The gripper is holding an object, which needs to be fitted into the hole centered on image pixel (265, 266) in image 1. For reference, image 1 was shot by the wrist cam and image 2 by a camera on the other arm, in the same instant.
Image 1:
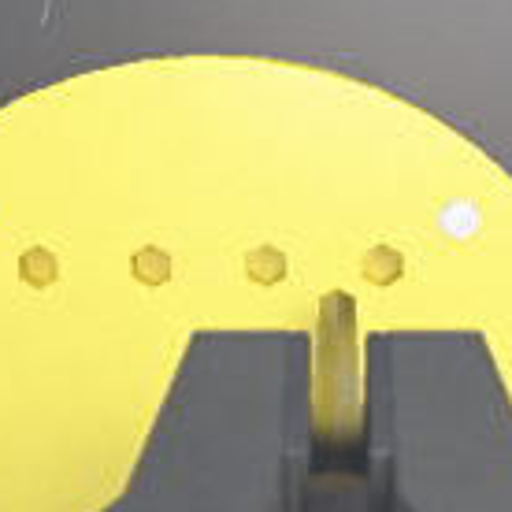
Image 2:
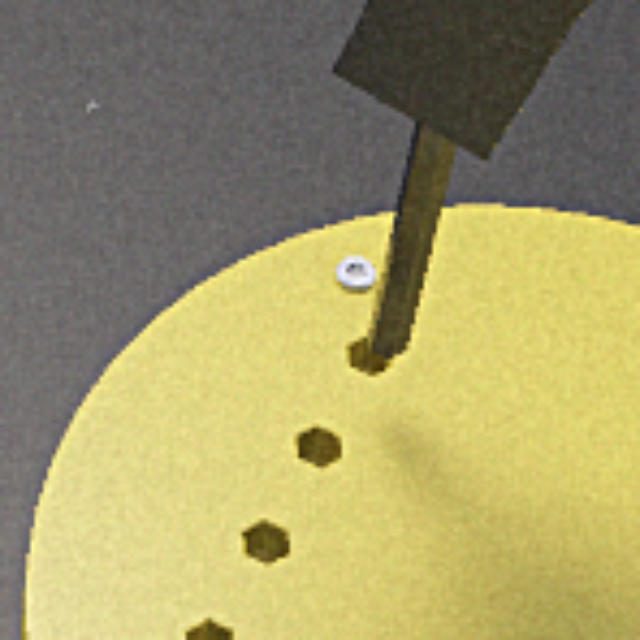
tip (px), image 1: (337, 306)
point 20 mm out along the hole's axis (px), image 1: (255, 299)
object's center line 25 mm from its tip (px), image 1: (337, 360)
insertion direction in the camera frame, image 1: [0.00, -0.25, 0.97]
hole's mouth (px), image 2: (319, 446)
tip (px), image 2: (387, 343)
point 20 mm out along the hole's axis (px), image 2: (343, 335)
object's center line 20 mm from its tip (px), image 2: (414, 226)
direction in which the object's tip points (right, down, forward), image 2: [-0.09, 0.61, 0.79]
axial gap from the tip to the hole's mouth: 10.2 mm
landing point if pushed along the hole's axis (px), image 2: (374, 399)
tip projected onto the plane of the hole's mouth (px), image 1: (337, 289)
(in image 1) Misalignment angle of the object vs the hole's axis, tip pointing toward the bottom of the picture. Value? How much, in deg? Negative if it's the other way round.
0
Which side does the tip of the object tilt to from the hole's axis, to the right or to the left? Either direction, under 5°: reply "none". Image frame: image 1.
none
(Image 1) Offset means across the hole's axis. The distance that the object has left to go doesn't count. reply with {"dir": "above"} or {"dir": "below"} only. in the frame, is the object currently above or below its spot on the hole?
{"dir": "below"}
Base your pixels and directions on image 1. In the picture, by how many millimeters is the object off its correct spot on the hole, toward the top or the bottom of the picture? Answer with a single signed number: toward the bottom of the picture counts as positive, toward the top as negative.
+2.8 mm
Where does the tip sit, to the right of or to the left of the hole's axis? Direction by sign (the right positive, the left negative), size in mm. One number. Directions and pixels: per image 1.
8.5
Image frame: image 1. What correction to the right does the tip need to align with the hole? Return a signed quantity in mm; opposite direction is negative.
-8.5
